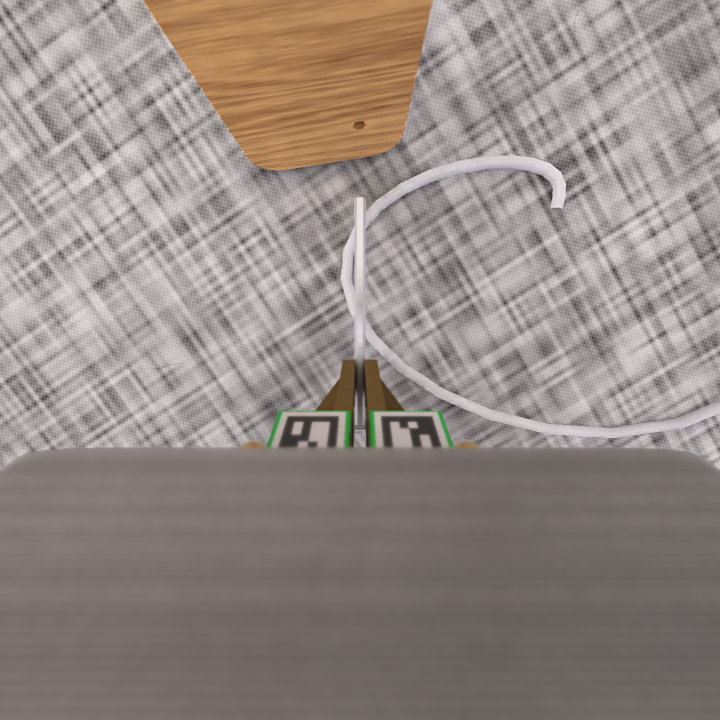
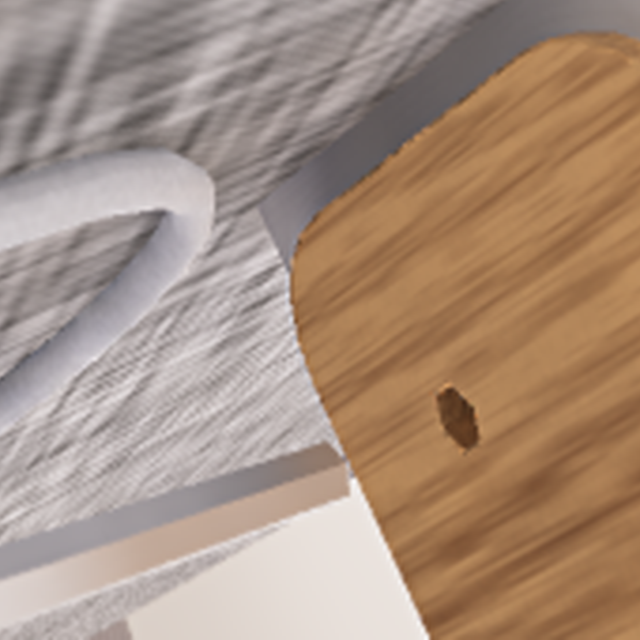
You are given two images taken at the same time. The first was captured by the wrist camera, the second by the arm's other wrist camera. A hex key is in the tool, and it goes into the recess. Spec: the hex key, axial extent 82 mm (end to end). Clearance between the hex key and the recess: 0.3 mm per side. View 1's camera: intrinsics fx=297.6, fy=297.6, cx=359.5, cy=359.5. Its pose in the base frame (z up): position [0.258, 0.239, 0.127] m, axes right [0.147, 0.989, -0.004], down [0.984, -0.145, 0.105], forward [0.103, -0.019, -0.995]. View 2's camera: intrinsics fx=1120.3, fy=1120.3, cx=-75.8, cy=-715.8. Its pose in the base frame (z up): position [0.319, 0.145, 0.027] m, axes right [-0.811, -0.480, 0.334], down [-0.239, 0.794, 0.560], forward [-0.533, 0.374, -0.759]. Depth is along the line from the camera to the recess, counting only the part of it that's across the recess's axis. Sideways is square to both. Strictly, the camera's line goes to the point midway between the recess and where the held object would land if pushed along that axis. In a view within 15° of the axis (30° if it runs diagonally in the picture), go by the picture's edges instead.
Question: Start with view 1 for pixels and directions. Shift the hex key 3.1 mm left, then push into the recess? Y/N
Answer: No. That move goes the wrong way. Tilt the hex key's tail end 8.6° right and 2.5° to the near side, pivoting on its tip. Shift the hex key 3.1 mm right. Then guide it straight in.
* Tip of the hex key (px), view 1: [359, 198]
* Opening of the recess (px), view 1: [359, 126]
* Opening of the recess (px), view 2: [456, 418]
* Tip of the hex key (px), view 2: [332, 472]
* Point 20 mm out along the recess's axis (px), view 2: [327, 487]
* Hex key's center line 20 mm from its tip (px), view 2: [186, 522]
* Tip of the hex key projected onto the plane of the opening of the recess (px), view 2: [473, 397]
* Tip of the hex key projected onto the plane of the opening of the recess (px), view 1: [350, 128]
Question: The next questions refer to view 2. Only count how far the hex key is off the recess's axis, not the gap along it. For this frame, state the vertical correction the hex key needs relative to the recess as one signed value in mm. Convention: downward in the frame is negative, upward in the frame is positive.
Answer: -0.6 mm
